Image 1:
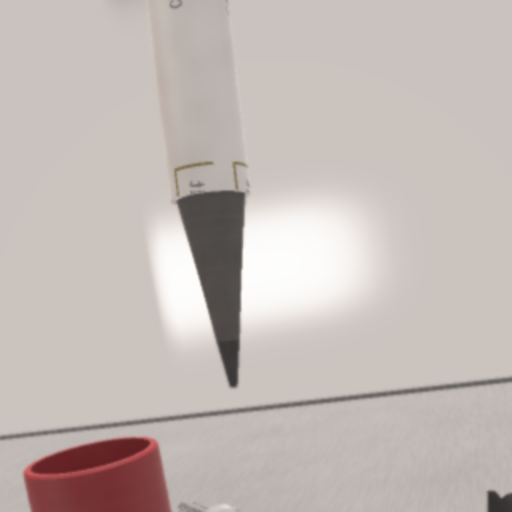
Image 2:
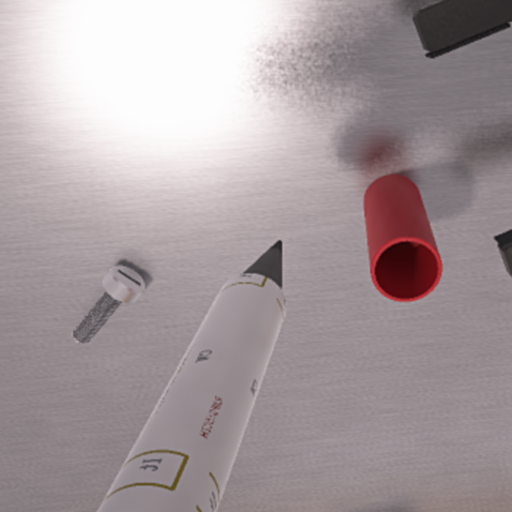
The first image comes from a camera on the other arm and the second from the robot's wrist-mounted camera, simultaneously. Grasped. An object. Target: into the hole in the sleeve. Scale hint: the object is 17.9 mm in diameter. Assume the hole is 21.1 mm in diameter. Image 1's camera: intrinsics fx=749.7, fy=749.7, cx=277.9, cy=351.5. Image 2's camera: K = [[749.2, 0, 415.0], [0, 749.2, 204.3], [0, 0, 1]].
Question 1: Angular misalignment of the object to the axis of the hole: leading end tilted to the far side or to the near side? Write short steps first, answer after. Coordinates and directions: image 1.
Leading end at [233, 387]
50 mm back along its center line: [206, 163]
If it were straight, that would be at [192, 161]
The difference has a component of 3.1 px to the far side
At about 0.79 px/mm, that's 3.1 / 0.79 = 3.9 mm
Its tail end leans asin(3.9 / 50) = 4° that way, so its leading end points to the near side
Final answer: near side
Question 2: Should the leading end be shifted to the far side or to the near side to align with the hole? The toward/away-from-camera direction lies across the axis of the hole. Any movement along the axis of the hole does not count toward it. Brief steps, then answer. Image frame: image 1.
Image 1: leading end at [233, 387], hole at [91, 455]
Image 2: leading end at [279, 242], hole at [406, 270]
Let g be the gap along the axis, d the offset away from image 1's camera, and s the offset to the right in image 1
s ≈ 29.8 mm
In image 1 it looks 7.5 mm out along the axis: 0.98 g + 0.21 d - 0.02 s = 7.5
In image 2 it looks -37.3 mm across the axis (right is positive): -0.96 d - 0.29 s = -37.3
Solving: g = 1.9 mm, d = 29.9 mm
Final answer: near side
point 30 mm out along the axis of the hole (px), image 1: [57, 288]
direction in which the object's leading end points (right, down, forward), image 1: [0.12, 0.99, 0.03]
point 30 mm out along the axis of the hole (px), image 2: [416, 315]
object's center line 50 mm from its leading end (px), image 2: [245, 318]
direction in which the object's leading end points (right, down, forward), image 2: [0.00, -0.33, 0.94]
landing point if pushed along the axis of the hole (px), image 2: [280, 239]
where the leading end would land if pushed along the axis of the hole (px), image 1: [235, 396]
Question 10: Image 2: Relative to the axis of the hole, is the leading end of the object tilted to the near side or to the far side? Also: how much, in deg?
far side, 1 degree
